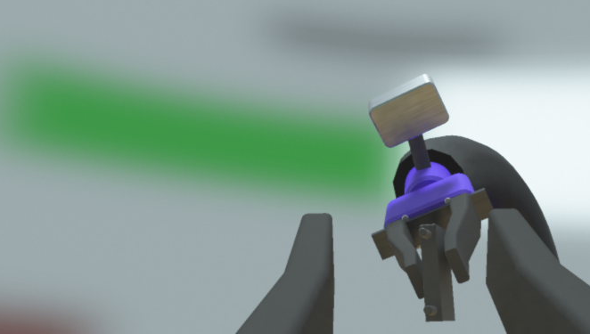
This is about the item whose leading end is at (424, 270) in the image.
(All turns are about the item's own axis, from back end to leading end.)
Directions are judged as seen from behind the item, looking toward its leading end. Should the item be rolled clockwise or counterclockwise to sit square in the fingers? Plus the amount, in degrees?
Clockwise, 18°

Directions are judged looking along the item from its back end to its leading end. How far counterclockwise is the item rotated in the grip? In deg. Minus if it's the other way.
18

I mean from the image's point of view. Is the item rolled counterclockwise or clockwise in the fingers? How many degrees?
Clockwise, 18°
